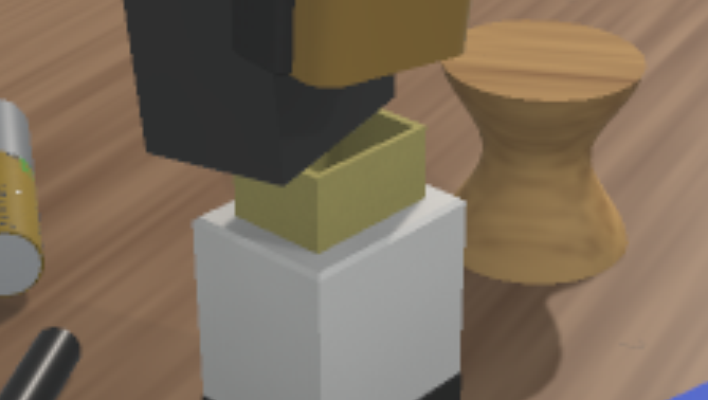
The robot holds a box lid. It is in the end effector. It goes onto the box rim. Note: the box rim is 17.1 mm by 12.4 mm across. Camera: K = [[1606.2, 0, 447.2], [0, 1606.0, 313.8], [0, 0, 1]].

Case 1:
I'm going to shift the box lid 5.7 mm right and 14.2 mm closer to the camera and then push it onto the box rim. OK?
No. That move goes the wrong way. Swing the box lid's upper end 4 degrees right, pivoting on its bottom. Roll it 12 degrees clockwise, as seen from its upper end. Move the box lid 5.7 mm right and 14.2 mm farther from the camera. Then push it straight on.

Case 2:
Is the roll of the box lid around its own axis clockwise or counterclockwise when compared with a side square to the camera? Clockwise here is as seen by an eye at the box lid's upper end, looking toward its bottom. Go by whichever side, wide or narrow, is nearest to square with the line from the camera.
Clockwise

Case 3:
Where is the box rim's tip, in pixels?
(330, 134)

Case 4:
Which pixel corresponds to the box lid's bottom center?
(274, 126)

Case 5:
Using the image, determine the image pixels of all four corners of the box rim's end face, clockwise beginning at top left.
(232, 142), (342, 93), (426, 126), (316, 178)

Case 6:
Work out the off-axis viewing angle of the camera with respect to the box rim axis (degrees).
64 degrees

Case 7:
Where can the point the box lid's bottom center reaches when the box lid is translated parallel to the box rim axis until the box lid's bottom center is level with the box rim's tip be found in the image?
(276, 196)

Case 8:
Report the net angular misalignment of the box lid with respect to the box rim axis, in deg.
4 degrees
